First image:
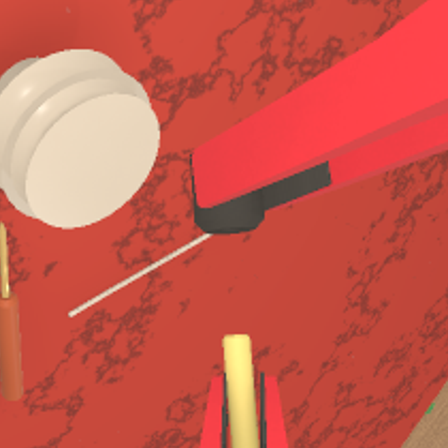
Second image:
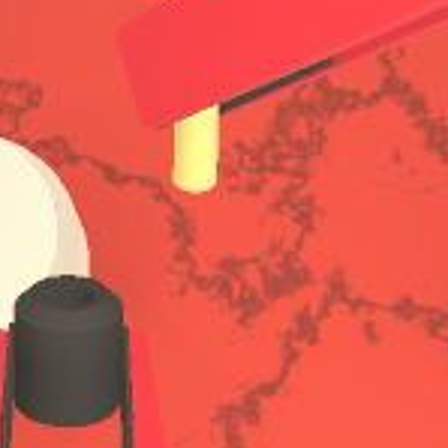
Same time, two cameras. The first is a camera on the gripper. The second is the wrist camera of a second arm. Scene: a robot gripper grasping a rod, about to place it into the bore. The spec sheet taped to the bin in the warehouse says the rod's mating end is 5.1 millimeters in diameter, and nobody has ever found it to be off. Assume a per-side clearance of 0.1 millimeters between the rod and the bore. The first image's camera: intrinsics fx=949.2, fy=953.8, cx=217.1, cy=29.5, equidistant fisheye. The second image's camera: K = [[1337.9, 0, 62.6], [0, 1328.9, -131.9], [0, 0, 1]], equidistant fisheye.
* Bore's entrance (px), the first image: (231, 230)
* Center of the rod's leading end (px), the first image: (236, 334)
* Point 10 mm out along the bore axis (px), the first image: (235, 276)
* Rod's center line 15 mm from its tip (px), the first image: (242, 413)
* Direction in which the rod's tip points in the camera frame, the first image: [-0.08, -0.95, 0.30]
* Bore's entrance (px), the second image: (74, 296)
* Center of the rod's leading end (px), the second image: (194, 186)
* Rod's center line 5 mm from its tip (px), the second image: (195, 146)
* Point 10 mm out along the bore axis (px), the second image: (76, 229)
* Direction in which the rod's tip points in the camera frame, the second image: [0.01, 0.99, 0.13]
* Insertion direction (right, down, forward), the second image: [-0.01, 0.99, 0.15]
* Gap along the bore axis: 22.6 mm
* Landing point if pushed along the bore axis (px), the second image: (186, 352)
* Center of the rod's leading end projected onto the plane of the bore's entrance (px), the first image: (226, 216)
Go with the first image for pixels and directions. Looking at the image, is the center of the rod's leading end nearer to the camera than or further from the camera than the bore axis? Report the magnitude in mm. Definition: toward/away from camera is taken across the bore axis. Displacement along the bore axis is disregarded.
20.7 mm nearer
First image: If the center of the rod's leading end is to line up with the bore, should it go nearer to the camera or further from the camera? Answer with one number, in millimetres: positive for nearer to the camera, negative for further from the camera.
-20.7
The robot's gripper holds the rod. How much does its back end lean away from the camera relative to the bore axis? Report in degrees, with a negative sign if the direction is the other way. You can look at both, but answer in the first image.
2
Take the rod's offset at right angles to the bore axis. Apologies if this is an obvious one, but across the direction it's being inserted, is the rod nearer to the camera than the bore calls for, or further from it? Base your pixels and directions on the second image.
nearer
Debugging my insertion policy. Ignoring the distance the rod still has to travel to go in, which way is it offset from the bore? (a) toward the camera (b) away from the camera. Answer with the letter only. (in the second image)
a
